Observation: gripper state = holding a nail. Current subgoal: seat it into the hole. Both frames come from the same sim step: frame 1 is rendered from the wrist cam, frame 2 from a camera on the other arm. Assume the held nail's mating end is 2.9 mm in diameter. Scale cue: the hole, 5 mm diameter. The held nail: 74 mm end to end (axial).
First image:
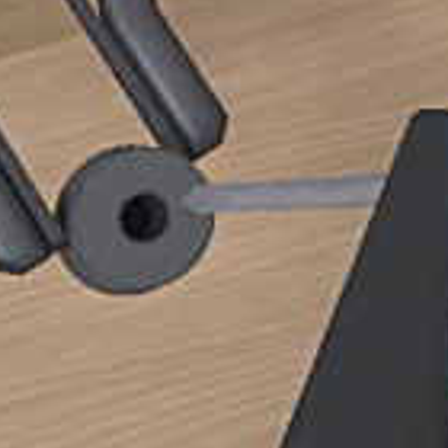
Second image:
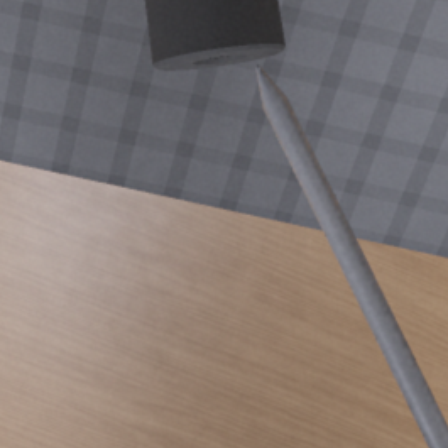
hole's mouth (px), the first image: (145, 217)
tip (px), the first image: (181, 200)
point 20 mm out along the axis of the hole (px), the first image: (159, 215)
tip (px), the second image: (257, 65)
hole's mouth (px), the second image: (219, 60)
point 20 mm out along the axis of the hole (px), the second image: (247, 255)
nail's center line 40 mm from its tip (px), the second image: (423, 407)
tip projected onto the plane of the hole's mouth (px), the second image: (255, 55)
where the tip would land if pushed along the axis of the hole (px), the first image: (180, 200)
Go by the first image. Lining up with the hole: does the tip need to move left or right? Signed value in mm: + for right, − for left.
-3.6
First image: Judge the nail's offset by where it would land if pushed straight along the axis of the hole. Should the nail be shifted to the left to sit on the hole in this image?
Yes
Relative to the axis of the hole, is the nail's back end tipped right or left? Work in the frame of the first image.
right
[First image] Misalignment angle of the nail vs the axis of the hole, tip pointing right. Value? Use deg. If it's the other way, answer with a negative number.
-21.9
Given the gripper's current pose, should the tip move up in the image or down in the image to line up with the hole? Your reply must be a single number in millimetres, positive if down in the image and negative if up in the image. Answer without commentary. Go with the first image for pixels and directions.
1.7
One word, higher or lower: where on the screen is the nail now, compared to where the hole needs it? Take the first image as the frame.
higher
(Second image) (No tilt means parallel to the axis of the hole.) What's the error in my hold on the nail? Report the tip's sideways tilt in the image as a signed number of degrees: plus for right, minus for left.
-17.9°
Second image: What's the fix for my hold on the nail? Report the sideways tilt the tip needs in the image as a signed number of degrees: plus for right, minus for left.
17.9°
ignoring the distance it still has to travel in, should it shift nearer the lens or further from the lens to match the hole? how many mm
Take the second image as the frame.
nearer the lens, 0.7 mm
